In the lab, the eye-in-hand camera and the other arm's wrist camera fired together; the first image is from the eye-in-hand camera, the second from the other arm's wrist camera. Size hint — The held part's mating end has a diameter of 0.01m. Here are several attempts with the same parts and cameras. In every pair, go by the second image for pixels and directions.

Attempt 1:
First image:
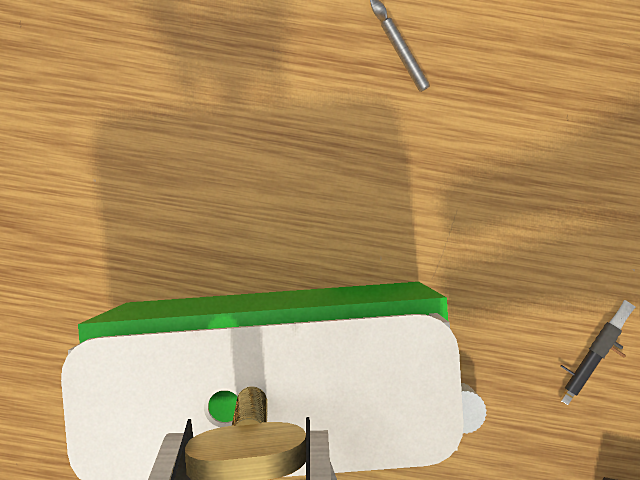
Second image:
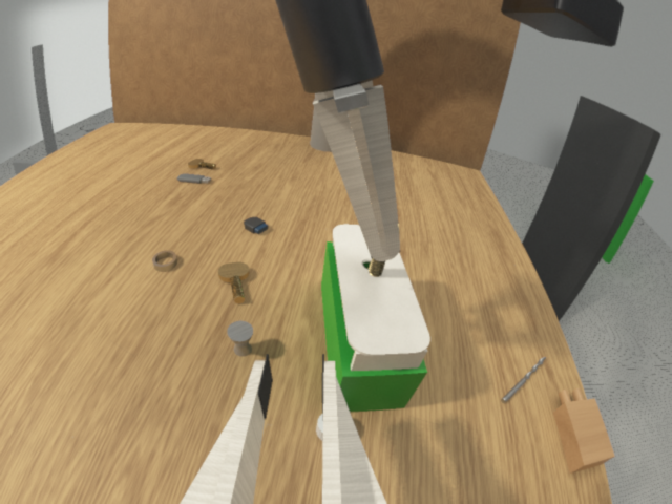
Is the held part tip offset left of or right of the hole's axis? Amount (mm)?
Right, 4.6 mm
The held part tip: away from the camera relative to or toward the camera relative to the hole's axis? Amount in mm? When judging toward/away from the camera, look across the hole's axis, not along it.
Toward, 8.1 mm

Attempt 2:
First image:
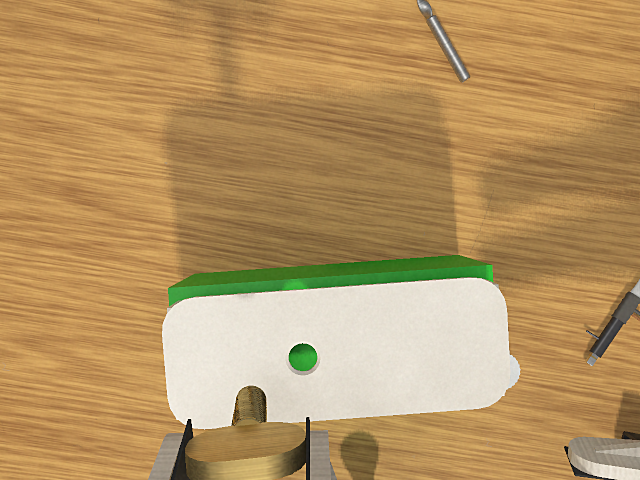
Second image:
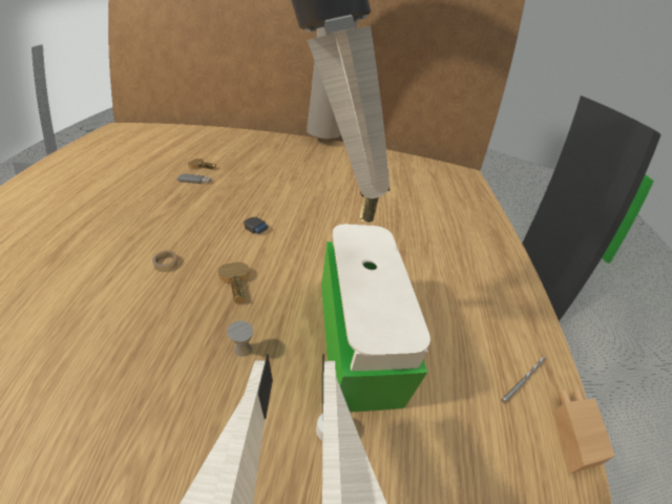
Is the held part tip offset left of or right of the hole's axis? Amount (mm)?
Left, 9.5 mm
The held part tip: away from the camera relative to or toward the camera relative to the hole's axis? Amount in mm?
Away, 14.2 mm

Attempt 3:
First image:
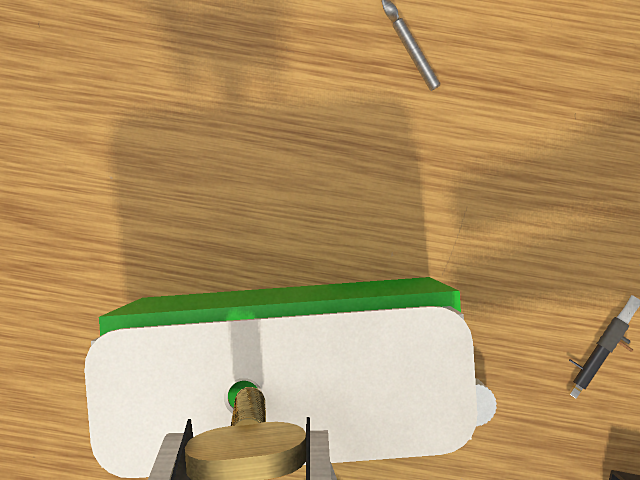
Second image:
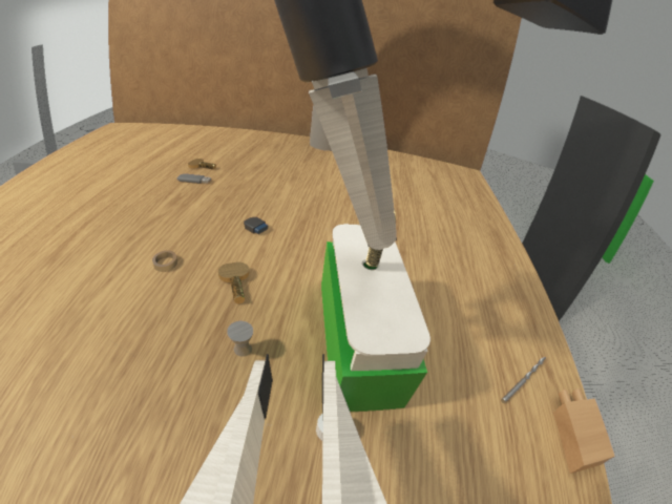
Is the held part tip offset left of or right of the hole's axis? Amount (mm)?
Right, 0.9 mm
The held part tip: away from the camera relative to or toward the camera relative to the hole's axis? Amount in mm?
Toward, 2.5 mm
